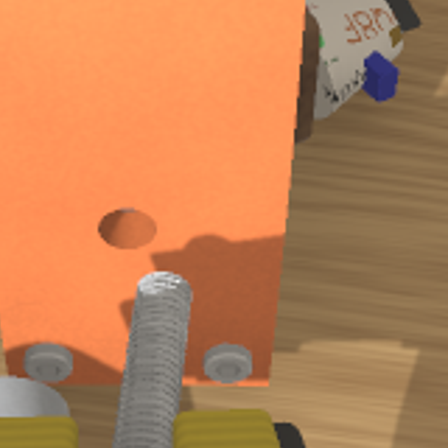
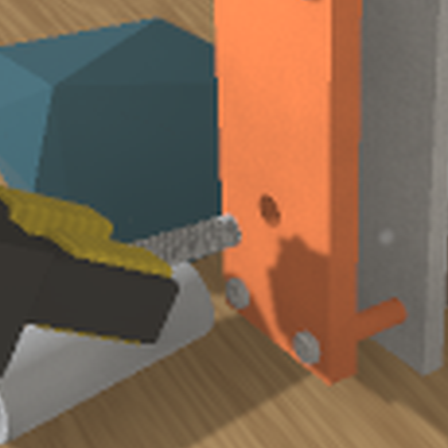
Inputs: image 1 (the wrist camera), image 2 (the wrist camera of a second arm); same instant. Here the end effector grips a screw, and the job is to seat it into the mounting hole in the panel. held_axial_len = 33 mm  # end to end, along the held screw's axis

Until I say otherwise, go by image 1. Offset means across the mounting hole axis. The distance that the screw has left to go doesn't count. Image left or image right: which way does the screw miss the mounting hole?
Image right
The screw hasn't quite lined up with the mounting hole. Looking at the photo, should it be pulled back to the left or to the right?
It should be pulled back to the left.
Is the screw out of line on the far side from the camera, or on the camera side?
On the camera side, 1.9 mm.
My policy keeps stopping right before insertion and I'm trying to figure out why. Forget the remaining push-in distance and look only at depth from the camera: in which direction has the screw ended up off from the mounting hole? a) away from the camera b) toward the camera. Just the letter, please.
b
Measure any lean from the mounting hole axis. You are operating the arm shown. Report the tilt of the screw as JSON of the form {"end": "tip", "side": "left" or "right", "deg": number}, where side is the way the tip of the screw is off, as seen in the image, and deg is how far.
{"end": "tip", "side": "right", "deg": 6}
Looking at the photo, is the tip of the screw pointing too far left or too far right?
It's pointing too far right.
